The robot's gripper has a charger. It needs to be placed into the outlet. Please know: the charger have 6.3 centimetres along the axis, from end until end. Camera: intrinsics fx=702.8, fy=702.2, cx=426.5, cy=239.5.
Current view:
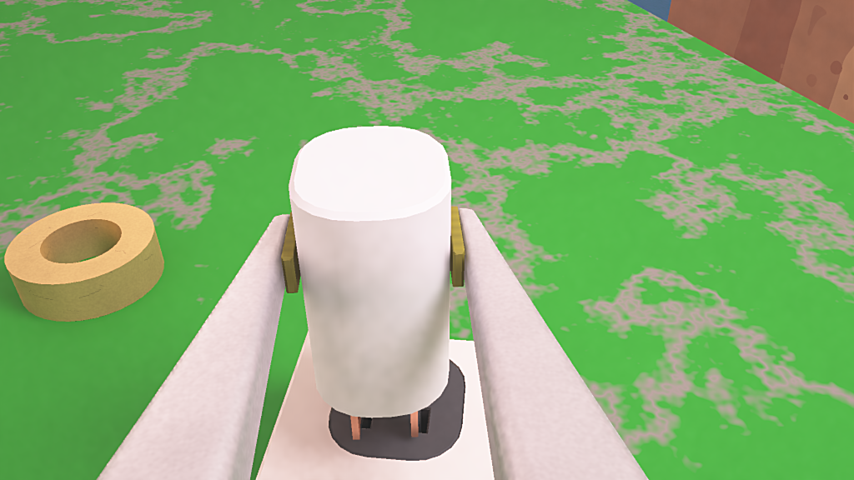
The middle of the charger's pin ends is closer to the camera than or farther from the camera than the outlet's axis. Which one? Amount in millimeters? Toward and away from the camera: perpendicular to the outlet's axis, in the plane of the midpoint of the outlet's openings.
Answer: Closer, 4 mm
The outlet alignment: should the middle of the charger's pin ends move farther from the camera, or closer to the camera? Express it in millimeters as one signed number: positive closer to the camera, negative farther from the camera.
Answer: -4
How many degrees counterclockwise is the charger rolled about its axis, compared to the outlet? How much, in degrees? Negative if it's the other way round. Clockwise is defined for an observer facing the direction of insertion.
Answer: 9
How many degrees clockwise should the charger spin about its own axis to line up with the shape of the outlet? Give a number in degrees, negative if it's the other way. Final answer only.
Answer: 9
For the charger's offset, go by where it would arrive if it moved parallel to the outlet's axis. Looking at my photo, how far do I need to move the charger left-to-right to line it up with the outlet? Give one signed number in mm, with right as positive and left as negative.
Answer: +3 mm
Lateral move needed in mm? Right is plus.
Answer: 3 mm
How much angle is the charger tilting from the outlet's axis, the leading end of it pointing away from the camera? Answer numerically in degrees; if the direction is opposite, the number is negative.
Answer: -1
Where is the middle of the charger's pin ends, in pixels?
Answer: (385, 410)
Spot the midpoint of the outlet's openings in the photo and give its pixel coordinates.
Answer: (398, 400)
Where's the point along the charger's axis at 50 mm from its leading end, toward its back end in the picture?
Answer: (374, 227)
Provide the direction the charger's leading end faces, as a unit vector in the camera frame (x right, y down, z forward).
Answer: [0.01, 0.82, 0.57]
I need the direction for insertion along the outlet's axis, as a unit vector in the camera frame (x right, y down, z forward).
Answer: [0.01, 0.81, 0.58]
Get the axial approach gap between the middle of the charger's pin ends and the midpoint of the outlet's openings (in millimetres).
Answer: 1 mm
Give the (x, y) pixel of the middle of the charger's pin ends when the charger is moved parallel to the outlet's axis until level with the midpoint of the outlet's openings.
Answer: (385, 413)
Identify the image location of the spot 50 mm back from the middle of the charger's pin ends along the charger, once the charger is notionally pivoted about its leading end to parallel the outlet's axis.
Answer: (374, 230)
